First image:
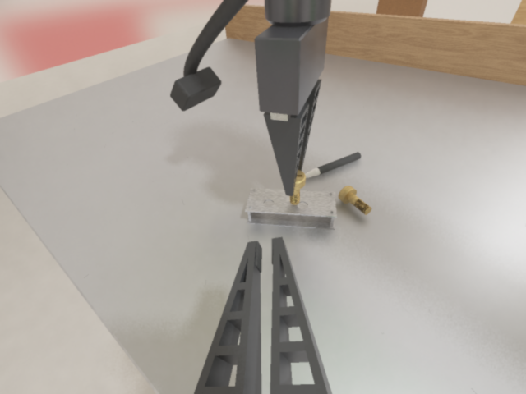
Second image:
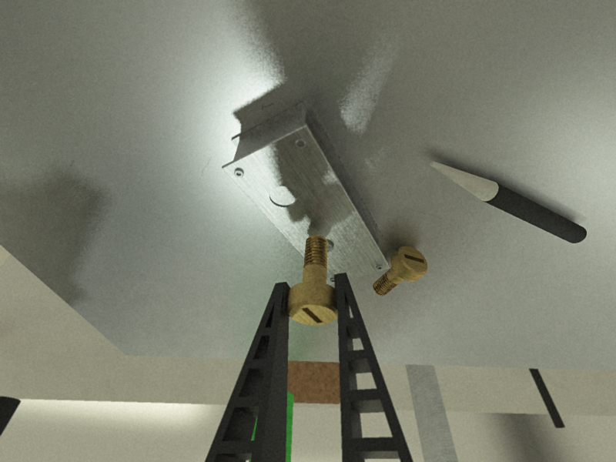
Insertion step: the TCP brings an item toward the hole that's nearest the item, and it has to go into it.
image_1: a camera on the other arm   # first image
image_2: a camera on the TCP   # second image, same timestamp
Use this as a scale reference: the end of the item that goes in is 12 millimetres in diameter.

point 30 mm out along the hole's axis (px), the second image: (323, 292)
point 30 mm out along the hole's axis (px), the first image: (303, 186)
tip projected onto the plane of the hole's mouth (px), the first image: (294, 204)
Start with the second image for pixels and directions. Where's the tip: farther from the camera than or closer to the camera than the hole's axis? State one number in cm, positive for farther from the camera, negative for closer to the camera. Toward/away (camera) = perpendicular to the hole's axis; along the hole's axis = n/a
-0.92
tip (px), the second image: (316, 241)
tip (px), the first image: (294, 201)
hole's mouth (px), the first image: (302, 205)
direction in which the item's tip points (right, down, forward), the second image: [0.06, -0.75, 0.65]
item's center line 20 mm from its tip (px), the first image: (294, 189)
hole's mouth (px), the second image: (322, 246)
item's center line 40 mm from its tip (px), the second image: (312, 311)
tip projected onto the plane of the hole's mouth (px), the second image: (316, 235)
